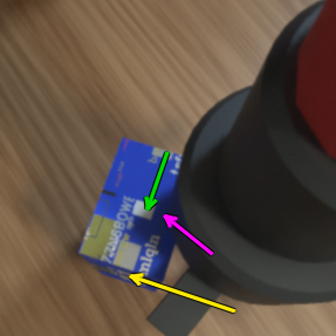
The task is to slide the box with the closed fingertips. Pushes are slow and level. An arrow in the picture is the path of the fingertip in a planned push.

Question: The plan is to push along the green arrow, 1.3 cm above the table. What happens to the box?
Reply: It slides along with almost no turn.
